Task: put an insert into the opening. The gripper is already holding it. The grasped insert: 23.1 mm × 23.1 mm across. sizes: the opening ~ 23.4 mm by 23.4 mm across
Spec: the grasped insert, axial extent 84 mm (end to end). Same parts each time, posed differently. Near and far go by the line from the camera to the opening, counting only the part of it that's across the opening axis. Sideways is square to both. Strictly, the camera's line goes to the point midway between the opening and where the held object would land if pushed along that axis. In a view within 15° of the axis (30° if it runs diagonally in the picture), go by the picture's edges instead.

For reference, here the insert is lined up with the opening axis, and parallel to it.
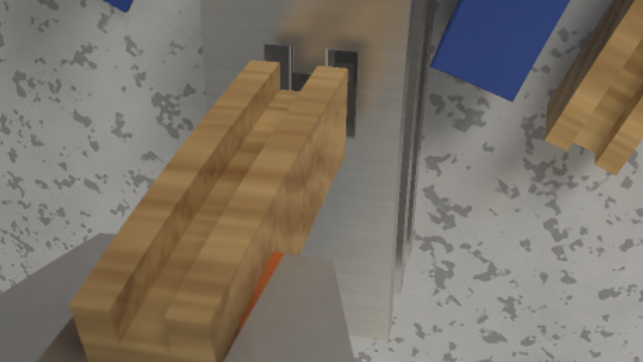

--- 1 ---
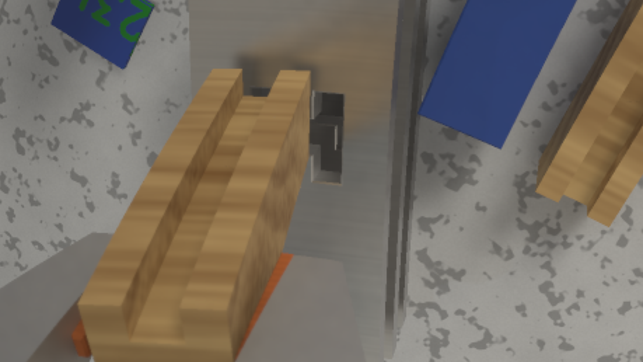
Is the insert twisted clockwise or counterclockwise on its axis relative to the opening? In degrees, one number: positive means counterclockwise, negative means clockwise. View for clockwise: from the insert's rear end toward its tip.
-2
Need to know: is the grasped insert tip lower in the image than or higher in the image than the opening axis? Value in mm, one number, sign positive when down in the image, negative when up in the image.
-7.6
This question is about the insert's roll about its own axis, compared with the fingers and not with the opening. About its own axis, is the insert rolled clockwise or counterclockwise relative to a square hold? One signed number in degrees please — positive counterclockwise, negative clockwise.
0

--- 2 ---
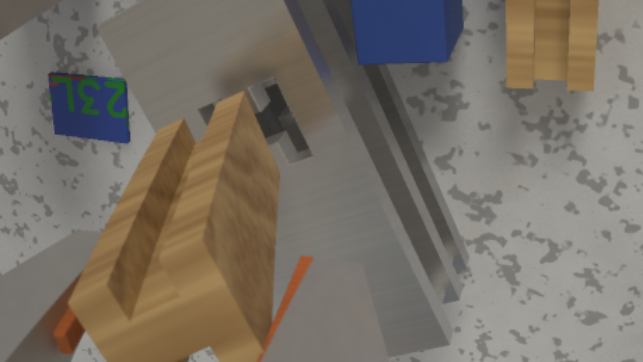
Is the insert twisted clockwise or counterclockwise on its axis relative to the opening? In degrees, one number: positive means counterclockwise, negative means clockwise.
-4
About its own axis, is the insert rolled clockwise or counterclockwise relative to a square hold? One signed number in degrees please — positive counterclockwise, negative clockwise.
25

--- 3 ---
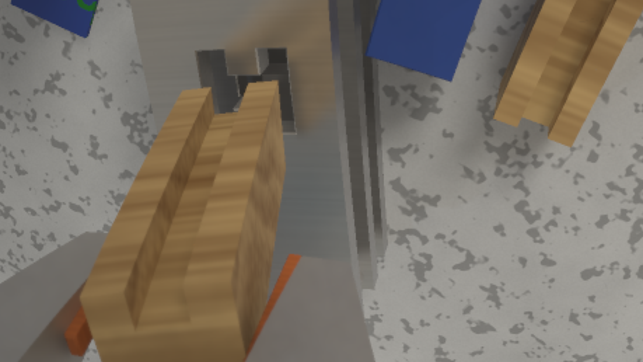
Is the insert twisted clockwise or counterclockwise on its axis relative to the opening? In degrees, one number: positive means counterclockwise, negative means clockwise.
-1
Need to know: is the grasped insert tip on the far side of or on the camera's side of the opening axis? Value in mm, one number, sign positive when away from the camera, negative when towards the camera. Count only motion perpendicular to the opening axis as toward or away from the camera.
3.7
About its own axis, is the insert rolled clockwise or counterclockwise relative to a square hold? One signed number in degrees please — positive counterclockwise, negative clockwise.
6

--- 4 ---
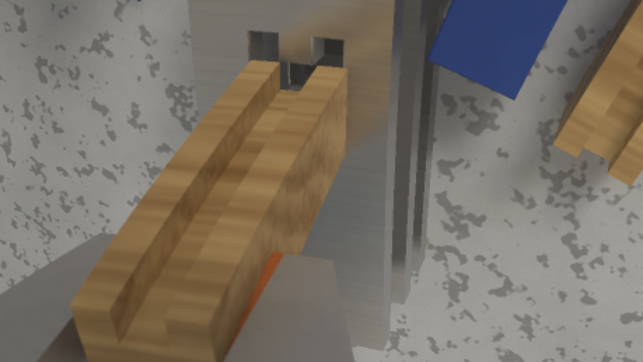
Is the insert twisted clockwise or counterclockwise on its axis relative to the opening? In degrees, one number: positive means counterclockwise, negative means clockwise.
-1
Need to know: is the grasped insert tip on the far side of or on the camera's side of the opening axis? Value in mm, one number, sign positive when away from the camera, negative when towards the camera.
3.5
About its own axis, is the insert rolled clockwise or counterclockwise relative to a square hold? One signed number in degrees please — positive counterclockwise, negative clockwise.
0

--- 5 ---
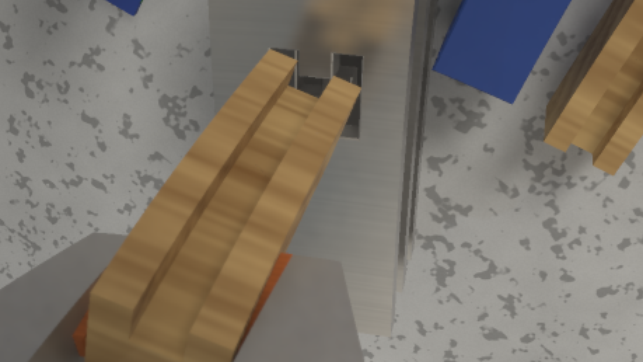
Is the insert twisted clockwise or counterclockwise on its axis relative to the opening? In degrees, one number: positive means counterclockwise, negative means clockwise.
-19
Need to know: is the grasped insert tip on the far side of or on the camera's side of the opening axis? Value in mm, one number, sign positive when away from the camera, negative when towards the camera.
-2.7
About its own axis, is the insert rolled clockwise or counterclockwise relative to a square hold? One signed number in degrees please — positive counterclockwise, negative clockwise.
-19

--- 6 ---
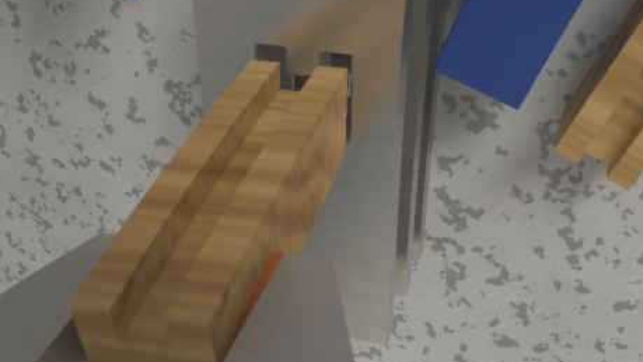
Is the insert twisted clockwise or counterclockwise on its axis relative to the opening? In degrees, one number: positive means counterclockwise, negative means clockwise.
0
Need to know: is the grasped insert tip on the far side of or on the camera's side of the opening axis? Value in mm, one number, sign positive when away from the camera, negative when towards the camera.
2.2
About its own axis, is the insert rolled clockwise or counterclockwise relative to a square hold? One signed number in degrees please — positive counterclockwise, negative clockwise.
0

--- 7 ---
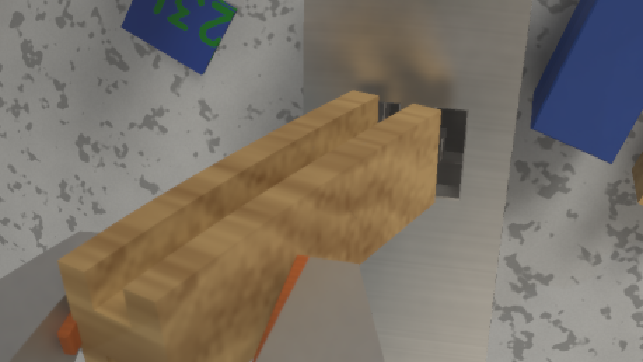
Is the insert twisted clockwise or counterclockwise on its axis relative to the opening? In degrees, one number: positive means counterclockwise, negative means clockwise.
0
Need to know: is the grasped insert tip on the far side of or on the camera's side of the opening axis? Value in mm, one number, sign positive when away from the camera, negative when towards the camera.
-2.7
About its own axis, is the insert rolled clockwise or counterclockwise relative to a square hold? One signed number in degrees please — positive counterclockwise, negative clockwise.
3
